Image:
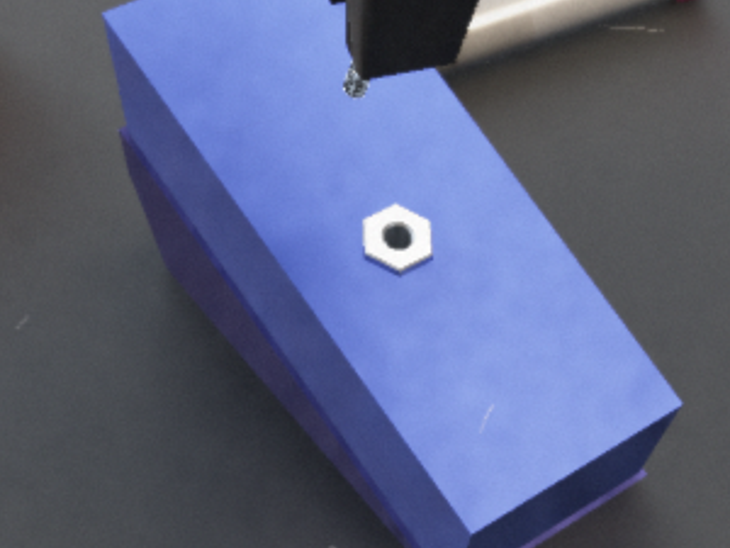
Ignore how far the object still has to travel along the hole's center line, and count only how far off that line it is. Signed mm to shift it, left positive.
-7.5 mm

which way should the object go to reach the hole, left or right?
right

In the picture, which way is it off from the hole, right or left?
left

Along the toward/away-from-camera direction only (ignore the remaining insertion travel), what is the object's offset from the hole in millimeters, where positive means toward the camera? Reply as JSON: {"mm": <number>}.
{"mm": 2.9}

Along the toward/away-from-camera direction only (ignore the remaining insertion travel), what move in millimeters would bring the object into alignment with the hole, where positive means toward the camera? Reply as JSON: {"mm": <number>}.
{"mm": -2.9}
